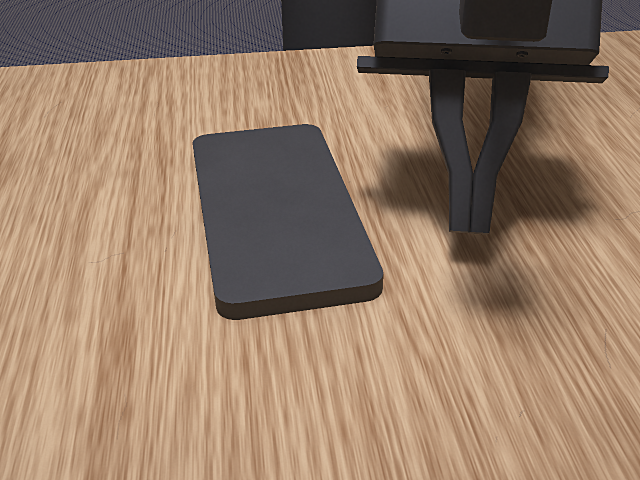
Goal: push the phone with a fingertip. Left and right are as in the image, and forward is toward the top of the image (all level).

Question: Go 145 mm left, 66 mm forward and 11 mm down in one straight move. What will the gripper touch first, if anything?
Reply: The phone
